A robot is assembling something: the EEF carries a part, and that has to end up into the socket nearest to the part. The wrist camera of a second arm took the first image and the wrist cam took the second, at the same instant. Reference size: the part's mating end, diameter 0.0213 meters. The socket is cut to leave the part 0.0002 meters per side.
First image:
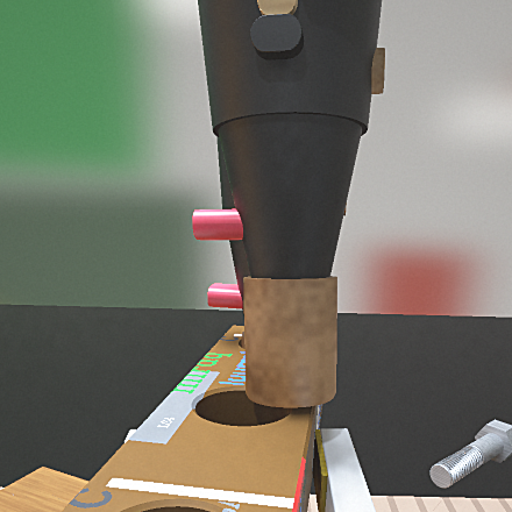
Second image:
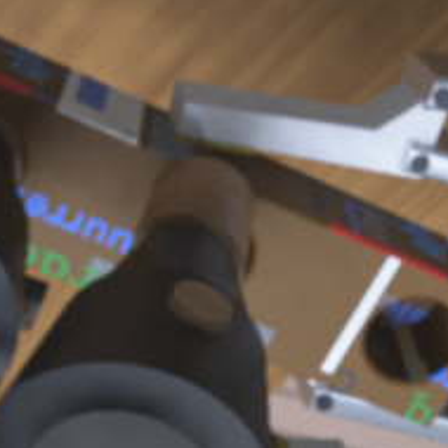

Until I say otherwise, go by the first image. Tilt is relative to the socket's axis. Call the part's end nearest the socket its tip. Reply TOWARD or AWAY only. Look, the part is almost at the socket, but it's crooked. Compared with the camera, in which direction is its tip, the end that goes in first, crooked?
TOWARD
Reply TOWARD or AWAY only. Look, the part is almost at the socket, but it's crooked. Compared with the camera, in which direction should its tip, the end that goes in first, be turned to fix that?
AWAY
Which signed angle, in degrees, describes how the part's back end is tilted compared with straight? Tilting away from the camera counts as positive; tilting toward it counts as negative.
+6°
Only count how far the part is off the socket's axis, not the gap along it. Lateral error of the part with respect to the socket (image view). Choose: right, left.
Right
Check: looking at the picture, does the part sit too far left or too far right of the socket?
Too far right
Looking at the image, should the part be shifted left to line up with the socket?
Yes
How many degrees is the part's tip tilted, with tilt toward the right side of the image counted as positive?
3°
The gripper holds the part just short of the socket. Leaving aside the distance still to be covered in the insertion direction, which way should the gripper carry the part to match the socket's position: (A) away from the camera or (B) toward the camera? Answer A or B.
B
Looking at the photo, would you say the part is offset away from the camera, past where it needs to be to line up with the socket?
Yes
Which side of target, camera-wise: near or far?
Far.
